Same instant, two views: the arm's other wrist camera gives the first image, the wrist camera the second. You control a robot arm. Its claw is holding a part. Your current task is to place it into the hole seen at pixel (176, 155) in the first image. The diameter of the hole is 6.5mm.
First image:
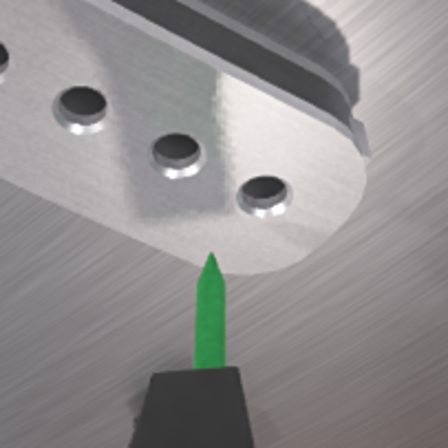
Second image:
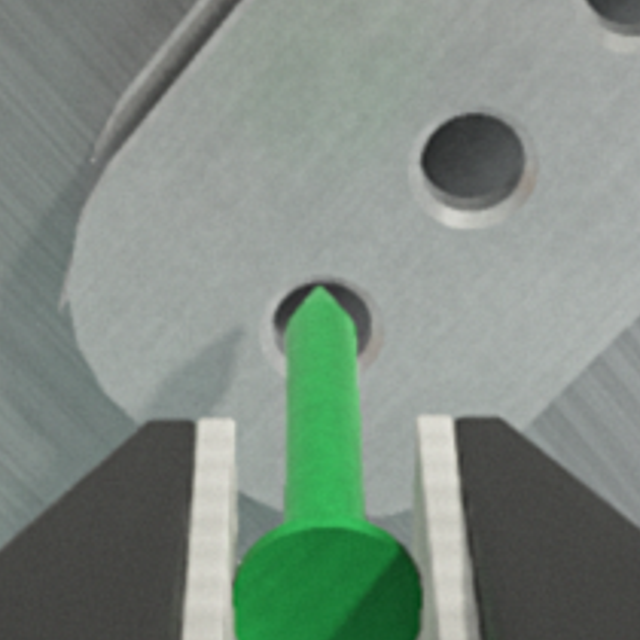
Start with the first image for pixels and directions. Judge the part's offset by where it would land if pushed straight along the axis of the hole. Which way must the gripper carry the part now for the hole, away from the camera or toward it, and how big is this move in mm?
Toward the camera, 9.1 mm.

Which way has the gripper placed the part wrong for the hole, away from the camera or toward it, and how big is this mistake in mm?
Away from the camera, 9.1 mm.

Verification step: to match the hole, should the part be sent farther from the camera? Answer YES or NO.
NO

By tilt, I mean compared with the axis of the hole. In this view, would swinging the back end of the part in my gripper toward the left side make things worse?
Yes

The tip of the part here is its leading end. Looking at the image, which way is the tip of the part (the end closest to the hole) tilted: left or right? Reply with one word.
right

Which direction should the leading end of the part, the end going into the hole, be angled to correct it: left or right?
left

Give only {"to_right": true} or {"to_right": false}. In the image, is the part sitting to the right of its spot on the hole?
{"to_right": true}

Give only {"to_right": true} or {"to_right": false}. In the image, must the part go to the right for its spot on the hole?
{"to_right": false}
